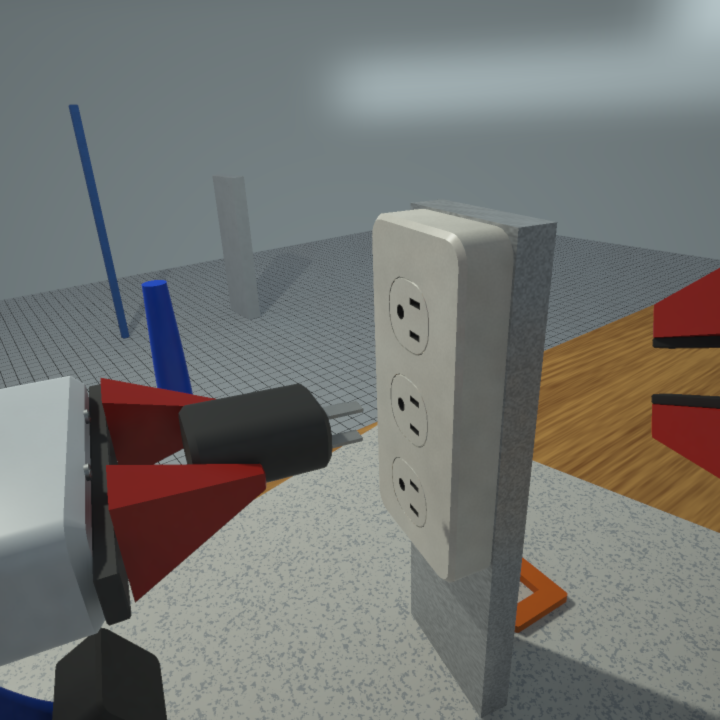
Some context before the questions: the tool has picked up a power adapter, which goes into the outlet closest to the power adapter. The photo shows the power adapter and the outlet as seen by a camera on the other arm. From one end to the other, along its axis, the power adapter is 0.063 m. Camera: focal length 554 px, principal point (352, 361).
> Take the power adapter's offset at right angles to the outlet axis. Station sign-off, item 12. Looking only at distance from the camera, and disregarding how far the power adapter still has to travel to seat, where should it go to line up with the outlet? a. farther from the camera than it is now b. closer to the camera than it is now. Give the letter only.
a
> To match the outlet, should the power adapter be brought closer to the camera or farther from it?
Farther
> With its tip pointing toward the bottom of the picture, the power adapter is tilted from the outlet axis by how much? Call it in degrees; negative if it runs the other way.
2
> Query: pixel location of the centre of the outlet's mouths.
(408, 410)
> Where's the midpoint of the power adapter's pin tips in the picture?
(354, 414)
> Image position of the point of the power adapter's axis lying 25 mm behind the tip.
(293, 428)
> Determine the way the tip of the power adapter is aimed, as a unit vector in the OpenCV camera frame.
[0.92, -0.17, 0.37]
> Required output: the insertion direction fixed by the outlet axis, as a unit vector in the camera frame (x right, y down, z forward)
[0.91, -0.20, 0.35]
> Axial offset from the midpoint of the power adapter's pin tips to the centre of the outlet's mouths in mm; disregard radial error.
23.7 mm
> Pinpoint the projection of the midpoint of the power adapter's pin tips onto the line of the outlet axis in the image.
(354, 424)
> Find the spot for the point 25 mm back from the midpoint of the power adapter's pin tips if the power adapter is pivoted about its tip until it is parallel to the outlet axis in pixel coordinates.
(293, 430)
